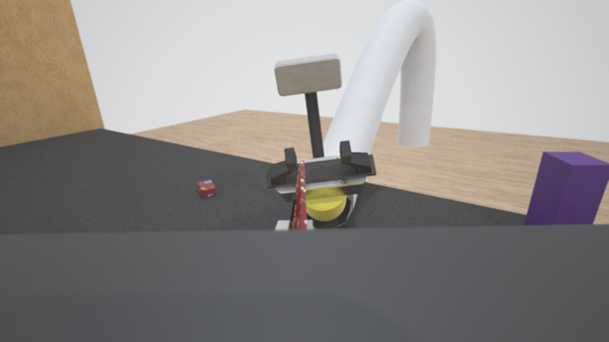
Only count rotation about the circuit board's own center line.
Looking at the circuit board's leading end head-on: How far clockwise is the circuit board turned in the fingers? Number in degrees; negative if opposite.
-11

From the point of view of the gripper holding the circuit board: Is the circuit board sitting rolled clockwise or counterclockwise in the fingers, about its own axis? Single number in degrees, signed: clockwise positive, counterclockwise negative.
11

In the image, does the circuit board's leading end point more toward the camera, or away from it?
away

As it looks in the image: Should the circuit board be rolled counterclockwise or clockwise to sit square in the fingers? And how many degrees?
counterclockwise, 11 degrees

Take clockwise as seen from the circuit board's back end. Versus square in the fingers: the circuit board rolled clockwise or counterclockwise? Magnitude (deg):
clockwise, 11 degrees
